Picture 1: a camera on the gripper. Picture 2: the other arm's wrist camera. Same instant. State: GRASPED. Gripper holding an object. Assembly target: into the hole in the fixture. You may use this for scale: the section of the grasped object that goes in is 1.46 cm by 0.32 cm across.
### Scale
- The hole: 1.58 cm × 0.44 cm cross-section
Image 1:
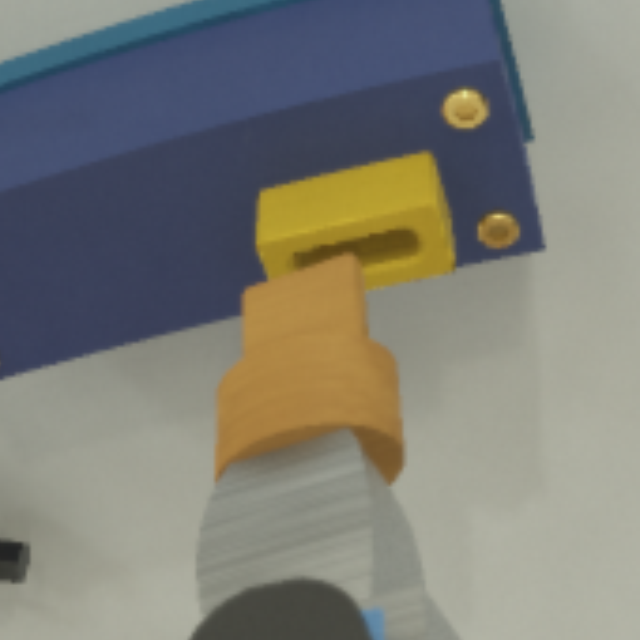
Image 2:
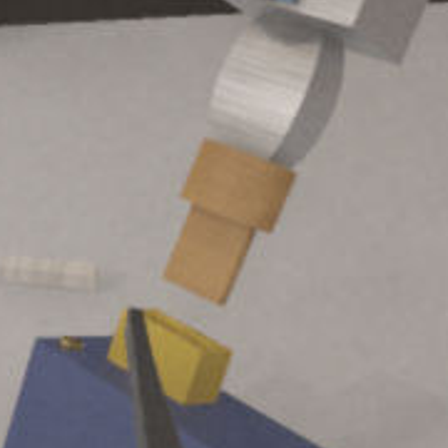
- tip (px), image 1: (302, 279)
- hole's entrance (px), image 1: (356, 257)
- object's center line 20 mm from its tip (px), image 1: (306, 406)
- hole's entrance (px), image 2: (177, 328)
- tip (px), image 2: (192, 291)
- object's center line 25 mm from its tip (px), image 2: (241, 175)
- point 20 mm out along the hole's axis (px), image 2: (207, 239)
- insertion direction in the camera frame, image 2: [-0.27, 0.93, 0.25]
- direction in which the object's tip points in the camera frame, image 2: [-0.36, 0.92, 0.16]
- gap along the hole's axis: 10.3 mm
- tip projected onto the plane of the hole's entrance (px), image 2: (177, 338)
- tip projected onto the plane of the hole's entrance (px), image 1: (303, 229)

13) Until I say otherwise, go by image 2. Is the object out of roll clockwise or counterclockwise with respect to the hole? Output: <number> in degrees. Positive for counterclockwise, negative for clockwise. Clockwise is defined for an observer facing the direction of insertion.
7

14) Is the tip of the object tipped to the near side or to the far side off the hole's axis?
near side

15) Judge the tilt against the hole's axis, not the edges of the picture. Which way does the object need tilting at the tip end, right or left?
Right

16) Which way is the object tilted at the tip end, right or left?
Left

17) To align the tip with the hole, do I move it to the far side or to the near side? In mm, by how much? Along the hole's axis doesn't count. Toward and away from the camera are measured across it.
7.7 mm to the far side

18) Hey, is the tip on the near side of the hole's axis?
yes

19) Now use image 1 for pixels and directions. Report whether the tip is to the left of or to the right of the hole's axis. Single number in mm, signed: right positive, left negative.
-6.4

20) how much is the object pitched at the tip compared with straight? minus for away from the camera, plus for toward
+7°

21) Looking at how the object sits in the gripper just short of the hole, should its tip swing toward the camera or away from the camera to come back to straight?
Its tip should swing 7° away from the camera.
